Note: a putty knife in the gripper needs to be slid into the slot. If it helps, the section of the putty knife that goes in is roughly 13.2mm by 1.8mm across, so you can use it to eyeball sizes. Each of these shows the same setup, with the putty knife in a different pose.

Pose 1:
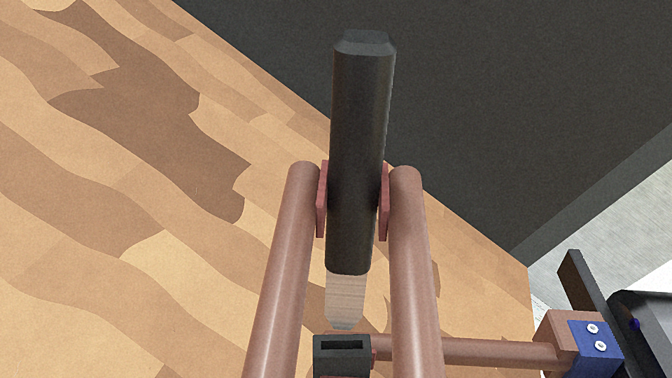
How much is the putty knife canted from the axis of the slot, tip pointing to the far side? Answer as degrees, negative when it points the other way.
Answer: -2
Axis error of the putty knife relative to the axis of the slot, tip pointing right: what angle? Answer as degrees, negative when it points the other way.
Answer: -1
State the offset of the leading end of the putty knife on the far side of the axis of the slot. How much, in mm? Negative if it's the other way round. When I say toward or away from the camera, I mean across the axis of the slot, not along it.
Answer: 3.4
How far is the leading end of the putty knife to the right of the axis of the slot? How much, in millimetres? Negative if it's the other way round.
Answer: -0.2
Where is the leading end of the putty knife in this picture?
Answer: (342, 328)

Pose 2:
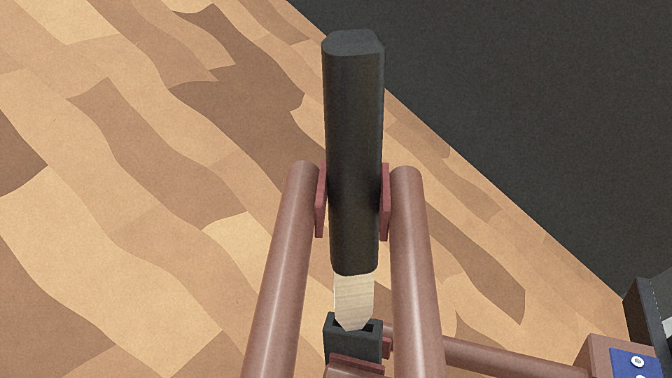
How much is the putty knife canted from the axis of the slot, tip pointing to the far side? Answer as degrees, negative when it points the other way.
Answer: 0
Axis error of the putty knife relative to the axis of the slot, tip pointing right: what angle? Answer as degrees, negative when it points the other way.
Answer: -1
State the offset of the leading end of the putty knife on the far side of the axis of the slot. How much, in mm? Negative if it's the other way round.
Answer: -4.0
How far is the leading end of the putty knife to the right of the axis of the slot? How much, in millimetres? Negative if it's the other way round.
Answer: 0.4
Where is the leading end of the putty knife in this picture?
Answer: (353, 329)

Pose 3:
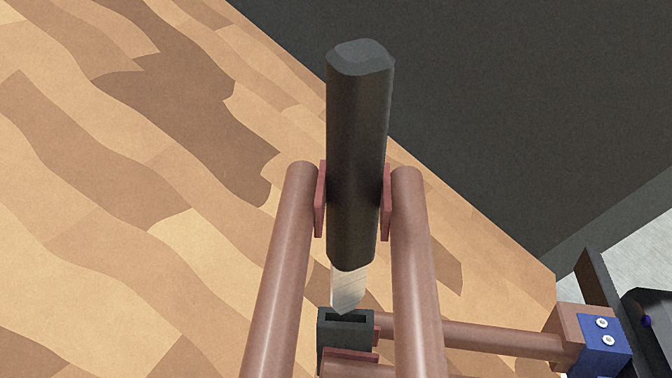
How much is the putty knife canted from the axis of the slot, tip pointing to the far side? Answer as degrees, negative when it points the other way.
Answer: 5
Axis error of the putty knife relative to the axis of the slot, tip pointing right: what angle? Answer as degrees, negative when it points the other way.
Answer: 0
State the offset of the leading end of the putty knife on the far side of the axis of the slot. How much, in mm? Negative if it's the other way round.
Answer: 2.5
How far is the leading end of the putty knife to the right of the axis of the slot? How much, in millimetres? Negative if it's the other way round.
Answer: 0.4
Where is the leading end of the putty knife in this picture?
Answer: (347, 311)

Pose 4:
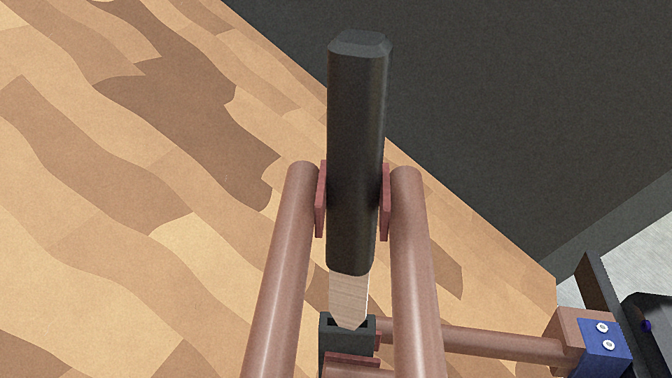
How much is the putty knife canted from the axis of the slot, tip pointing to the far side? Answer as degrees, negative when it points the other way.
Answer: -1
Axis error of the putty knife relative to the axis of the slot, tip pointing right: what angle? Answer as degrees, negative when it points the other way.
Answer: 0
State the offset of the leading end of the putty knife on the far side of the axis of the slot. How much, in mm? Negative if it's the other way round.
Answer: -4.6
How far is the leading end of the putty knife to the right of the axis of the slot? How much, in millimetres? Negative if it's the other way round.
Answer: -0.2
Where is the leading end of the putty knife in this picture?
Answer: (346, 327)

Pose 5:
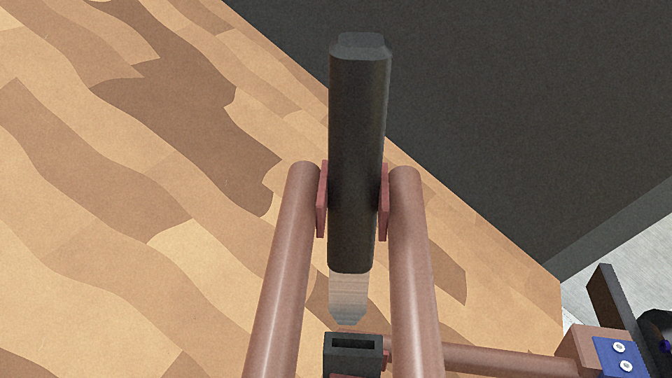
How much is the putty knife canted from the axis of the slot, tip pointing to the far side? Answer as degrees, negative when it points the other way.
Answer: 0
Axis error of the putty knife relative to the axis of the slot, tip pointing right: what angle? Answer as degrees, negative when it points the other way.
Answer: 0
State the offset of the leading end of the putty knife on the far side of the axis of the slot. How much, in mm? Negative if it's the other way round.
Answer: 6.6
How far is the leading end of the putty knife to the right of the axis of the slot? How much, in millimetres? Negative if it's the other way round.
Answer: -2.8
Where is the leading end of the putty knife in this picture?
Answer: (346, 324)

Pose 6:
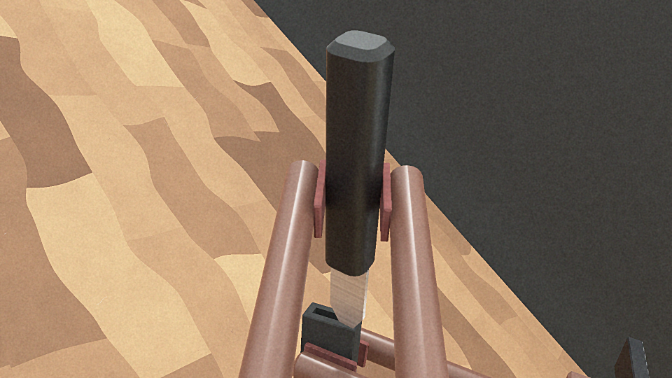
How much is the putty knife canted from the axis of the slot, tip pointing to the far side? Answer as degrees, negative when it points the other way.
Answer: 16
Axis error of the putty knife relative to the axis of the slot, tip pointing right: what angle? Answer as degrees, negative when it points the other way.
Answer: 2
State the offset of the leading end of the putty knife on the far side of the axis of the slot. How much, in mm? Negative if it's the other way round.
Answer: -6.7
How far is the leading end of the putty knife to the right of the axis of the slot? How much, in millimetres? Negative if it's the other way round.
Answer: 5.5
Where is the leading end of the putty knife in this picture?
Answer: (346, 324)
